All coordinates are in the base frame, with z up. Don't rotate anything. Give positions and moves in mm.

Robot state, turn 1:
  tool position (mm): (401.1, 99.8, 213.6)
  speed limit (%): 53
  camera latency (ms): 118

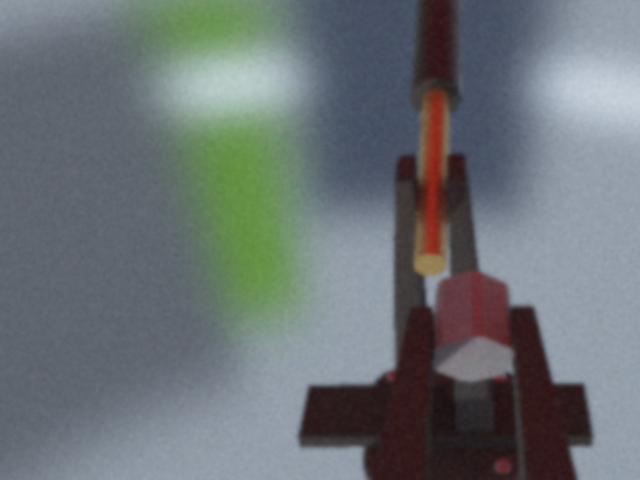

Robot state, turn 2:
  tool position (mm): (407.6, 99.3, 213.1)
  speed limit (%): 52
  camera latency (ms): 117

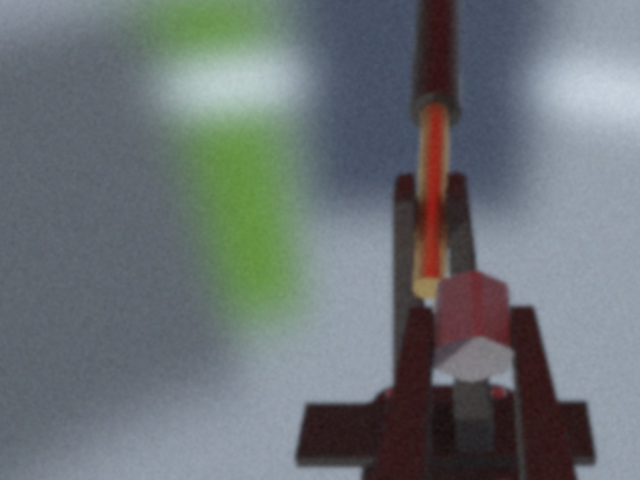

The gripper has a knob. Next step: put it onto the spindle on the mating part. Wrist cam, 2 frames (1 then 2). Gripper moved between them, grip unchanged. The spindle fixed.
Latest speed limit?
52%
